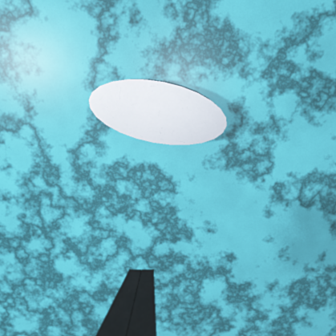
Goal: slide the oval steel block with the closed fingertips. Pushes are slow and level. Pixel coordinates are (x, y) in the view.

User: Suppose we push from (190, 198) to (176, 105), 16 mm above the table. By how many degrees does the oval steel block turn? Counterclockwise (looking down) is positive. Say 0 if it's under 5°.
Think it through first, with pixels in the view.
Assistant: In the view, it goes mostly up.
The center of mass is at (159, 111).
The push's line passes right of the center of mass.
Pushing up, right of the center of mass, turns it counterclockwise.
Answer: 27
